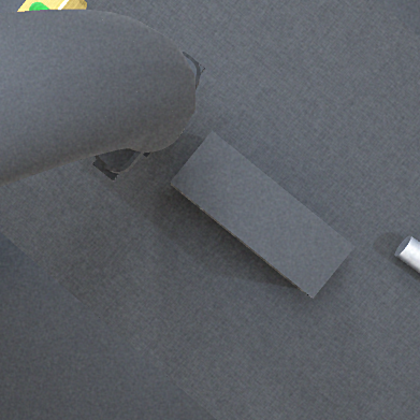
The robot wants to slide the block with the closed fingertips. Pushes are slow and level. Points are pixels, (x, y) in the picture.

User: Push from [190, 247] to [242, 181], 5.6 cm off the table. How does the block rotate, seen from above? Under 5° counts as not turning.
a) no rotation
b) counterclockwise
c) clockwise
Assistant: c
